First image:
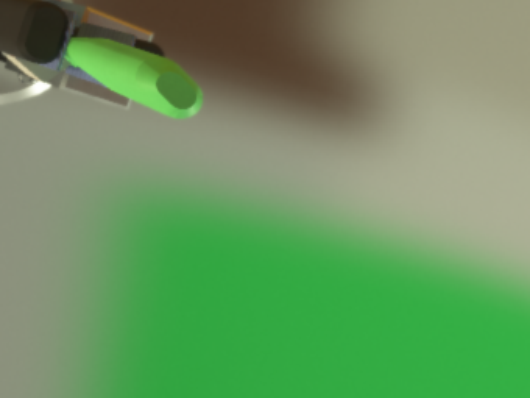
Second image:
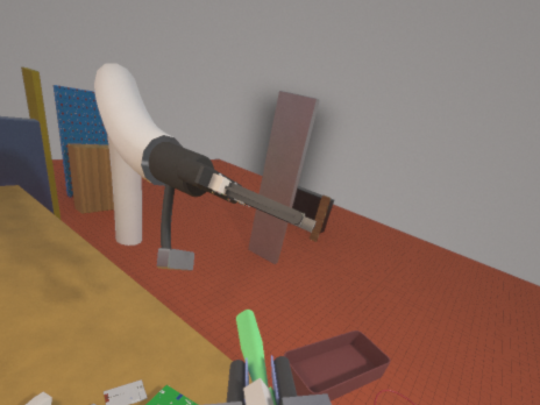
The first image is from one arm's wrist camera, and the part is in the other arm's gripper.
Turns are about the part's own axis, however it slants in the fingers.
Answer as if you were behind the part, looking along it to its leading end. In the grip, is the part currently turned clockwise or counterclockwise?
counterclockwise
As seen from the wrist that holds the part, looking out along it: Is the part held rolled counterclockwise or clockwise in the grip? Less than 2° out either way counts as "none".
counterclockwise
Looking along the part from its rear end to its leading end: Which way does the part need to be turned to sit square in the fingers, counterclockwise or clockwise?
clockwise
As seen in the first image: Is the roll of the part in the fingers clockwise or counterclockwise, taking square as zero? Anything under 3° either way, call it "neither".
clockwise
